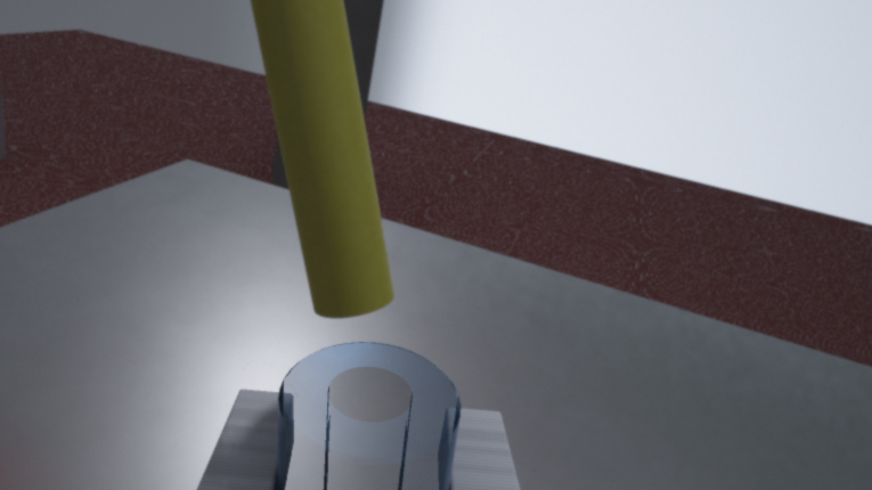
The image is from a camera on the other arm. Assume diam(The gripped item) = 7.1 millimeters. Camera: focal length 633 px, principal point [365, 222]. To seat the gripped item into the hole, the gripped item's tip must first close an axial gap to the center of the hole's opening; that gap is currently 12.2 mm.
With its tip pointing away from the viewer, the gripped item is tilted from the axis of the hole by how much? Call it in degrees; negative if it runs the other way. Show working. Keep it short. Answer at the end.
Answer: If it were straight, the gripped item would be seen about 59° from end-on
It's seen about 70° from end-on
Its tail end leans 70 - 59 = 11° away from the viewer, so its tip points toward the viewer
Answer: -11
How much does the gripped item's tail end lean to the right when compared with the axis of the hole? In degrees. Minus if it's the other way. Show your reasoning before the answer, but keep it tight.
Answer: Tip at [354, 301]
20 mm back along its center line: [309, 68]
If it were straight, that would be at [368, 69]
The difference has a component of 61.9 px to the left
At about 12.99 px/mm, that's 61.9 / 12.99 = 4.8 mm
Its tail end leans asin(4.8 / 20) = 14° that way, so its tip points to the right
Answer: -14
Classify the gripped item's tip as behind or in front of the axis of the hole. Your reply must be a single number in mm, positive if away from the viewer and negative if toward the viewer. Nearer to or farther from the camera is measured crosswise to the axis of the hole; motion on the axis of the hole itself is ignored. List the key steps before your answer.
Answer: Tip at [354, 301], hole at [370, 392]
Gap along the axis ≈ 12.2 mm
Pushed straight in, it lands at [347, 412]
Its miss has a component of 21.1 px toward the viewer
Scale that way ≈ 6.88 px/mm
Offset = 21.1 / 6.88 = 3.1 mm
Answer: -3.1
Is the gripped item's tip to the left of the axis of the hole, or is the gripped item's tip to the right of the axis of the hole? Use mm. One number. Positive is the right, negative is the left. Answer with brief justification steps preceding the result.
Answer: Tip at [354, 301], hole at [370, 392]
Gap along the axis ≈ 12.2 mm
Pushed straight in, it lands at [347, 412]
Its miss has a component of 21.5 px to the left
Scale that way ≈ 10.32 px/mm
Offset = 21.5 / 10.32 = 2.1 mm
Answer: -2.1
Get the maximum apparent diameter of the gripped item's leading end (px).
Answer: 82 px
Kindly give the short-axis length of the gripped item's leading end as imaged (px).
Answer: 28 px
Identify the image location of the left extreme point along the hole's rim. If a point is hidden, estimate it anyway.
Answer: [328, 389]
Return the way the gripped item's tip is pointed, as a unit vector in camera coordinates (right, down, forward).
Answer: [0.17, 0.96, 0.22]
